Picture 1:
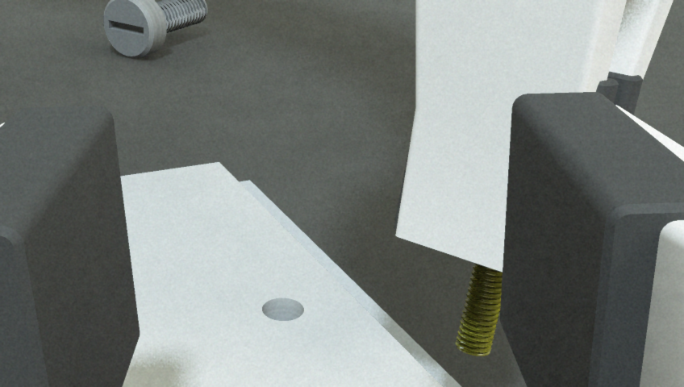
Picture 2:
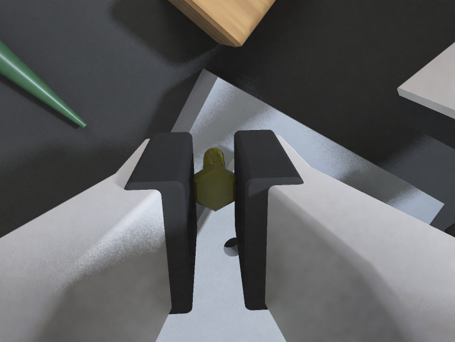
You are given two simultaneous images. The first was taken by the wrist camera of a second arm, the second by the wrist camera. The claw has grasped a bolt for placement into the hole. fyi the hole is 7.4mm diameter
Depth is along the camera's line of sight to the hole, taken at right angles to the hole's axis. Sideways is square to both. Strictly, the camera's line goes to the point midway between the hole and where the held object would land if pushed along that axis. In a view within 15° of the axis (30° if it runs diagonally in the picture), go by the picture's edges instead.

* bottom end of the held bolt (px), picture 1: [472, 348]
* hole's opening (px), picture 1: [283, 309]
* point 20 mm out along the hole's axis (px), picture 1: [287, 207]
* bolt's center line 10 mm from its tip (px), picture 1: [485, 292]
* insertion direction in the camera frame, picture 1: [-0.07, 0.90, 0.42]
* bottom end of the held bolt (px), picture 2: [213, 156]
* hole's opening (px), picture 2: [234, 247]
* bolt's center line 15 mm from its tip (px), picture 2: [214, 177]
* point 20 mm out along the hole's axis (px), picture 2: [252, 286]
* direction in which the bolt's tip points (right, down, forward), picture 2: [-0.05, -0.37, 0.93]
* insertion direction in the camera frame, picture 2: [-0.24, -0.37, 0.90]
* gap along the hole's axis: 1.8 mm
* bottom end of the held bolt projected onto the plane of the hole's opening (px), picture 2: [212, 154]
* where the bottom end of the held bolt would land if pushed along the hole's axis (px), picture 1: [471, 357]
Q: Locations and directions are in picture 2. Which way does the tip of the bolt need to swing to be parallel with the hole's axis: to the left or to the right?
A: left
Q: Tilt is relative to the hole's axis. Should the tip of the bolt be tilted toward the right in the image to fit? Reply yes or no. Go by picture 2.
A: no
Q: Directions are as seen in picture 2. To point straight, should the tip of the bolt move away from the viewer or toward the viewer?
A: toward
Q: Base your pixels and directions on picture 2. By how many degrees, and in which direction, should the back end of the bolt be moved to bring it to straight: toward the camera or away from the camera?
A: 5°, away from the camera
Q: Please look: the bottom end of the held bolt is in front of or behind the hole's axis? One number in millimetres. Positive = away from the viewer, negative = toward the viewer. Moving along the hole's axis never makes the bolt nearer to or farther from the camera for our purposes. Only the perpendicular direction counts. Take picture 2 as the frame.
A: -33.0
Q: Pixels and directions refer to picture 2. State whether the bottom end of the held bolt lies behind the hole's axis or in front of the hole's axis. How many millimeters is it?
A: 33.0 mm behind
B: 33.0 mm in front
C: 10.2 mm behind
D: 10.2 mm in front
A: B
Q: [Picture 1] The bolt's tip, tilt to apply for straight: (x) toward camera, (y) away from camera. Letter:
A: y
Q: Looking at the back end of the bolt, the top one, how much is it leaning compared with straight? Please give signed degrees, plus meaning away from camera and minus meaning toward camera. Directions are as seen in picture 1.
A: +10°
